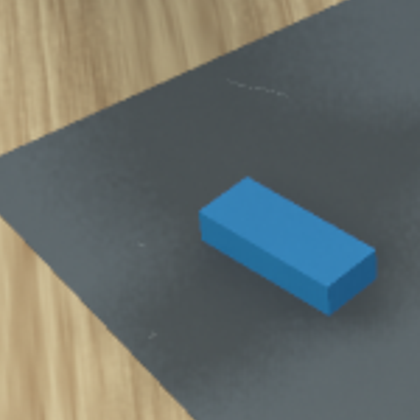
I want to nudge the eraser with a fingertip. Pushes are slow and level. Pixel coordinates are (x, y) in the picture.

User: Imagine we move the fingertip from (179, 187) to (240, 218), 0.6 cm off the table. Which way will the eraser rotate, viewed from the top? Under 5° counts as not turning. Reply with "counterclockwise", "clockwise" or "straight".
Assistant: straight

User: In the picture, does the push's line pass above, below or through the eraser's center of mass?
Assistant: Through it

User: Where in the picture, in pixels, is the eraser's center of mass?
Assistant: (287, 244)

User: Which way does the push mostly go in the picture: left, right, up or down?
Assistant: right
